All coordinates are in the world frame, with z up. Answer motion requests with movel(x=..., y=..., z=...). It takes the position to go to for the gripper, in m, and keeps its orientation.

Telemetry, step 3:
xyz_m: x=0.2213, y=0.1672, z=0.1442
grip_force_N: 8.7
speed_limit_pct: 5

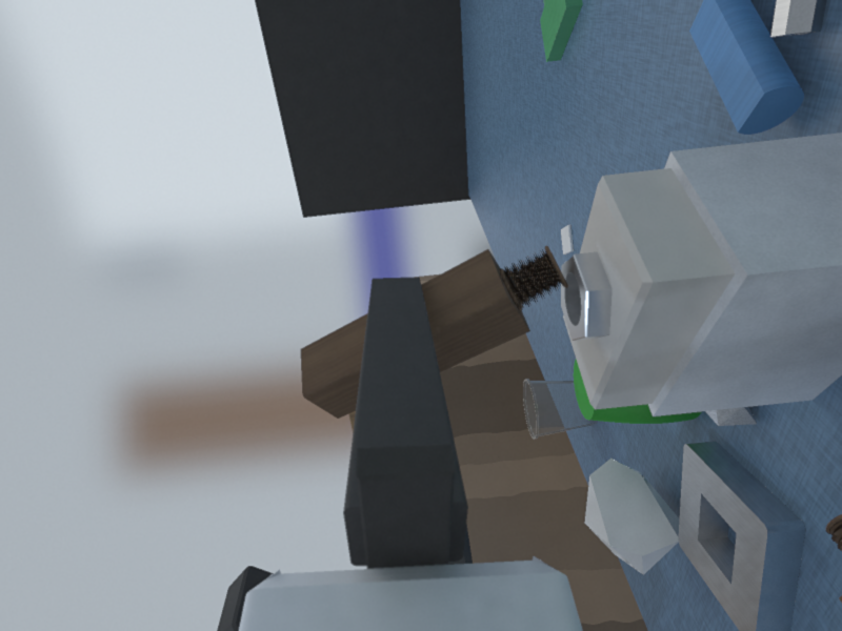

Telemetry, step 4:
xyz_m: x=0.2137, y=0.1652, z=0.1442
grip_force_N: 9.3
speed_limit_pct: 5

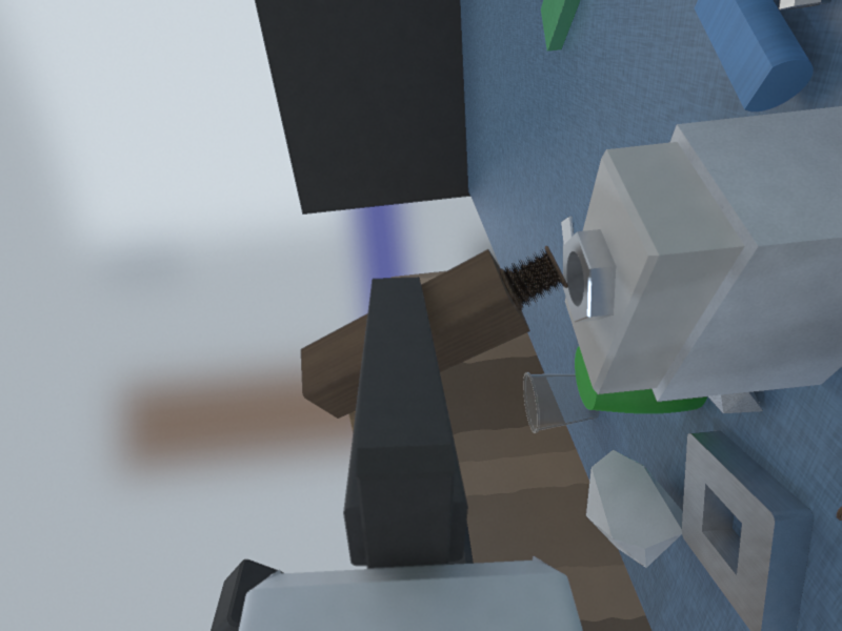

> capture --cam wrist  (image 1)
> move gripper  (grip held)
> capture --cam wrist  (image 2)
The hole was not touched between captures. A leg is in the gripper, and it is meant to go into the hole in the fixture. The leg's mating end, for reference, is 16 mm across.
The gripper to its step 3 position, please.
movel(x=0.2213, y=0.1672, z=0.1442)
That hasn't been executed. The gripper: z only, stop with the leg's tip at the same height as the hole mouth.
movel(x=0.2137, y=0.1652, z=0.1410)
